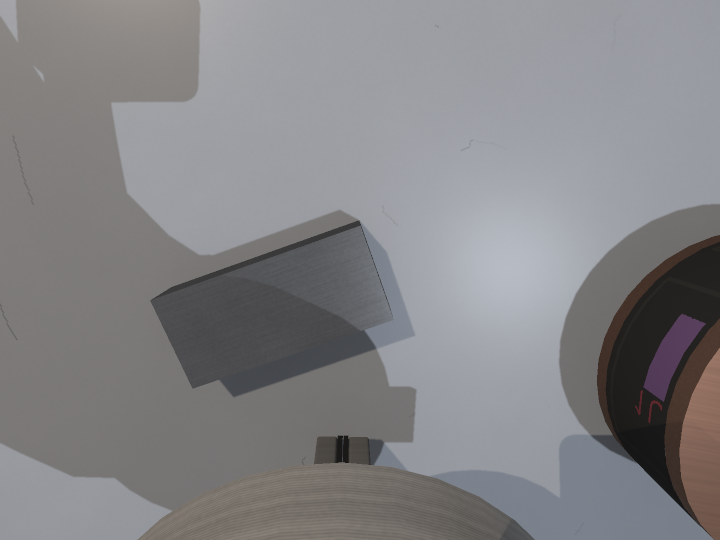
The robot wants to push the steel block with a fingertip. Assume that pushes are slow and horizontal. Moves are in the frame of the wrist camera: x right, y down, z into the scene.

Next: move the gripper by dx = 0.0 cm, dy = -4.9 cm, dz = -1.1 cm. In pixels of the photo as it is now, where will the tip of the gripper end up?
(342, 297)

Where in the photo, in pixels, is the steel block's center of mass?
(277, 302)

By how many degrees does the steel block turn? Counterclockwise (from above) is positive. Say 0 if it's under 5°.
30

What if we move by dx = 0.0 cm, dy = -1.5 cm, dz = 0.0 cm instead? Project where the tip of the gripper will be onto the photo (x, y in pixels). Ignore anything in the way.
(342, 407)

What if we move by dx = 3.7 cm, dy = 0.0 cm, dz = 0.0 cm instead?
(462, 456)

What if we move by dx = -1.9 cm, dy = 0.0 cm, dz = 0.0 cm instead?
(280, 456)
